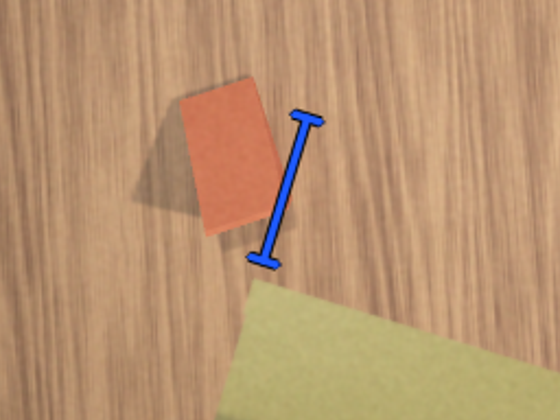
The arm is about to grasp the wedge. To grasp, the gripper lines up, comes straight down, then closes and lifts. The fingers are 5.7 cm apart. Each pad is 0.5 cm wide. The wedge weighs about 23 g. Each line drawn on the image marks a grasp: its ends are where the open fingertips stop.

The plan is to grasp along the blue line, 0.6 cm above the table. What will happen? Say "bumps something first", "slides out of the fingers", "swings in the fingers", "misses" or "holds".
slides out of the fingers
